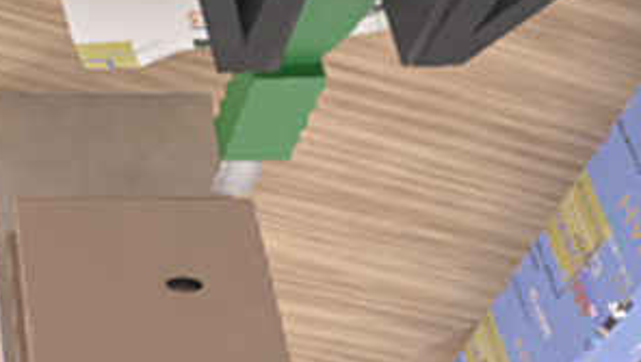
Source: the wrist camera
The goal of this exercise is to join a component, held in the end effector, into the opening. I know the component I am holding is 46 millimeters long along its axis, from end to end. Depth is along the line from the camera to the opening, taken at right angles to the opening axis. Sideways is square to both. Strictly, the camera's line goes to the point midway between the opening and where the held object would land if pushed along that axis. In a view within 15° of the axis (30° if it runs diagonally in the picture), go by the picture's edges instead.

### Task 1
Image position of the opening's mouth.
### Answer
(184, 284)
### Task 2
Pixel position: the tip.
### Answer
(231, 187)
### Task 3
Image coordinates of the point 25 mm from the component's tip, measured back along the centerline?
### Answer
(292, 40)
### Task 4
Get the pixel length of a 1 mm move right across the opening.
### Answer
9.4
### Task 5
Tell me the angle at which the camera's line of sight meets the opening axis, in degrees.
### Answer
29 deg
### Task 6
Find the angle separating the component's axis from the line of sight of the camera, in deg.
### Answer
30 deg
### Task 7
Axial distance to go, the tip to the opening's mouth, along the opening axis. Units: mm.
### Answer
26.9 mm
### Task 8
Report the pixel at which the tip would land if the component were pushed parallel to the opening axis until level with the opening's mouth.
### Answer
(171, 305)
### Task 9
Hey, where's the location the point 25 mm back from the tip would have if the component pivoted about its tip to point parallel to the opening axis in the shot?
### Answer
(310, 32)
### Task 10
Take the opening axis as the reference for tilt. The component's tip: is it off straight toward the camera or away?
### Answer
Away, by 3°.
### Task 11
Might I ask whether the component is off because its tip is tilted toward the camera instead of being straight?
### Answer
No
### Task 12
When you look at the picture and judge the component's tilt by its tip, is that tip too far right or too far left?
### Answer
The tip is too far right.
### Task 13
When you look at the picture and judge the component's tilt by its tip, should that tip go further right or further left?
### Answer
The tip should go further left.
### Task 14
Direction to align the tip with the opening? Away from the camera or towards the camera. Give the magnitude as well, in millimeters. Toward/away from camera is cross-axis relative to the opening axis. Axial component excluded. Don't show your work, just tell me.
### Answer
away, 3.1 mm
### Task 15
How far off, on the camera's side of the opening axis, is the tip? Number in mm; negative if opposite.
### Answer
3.1
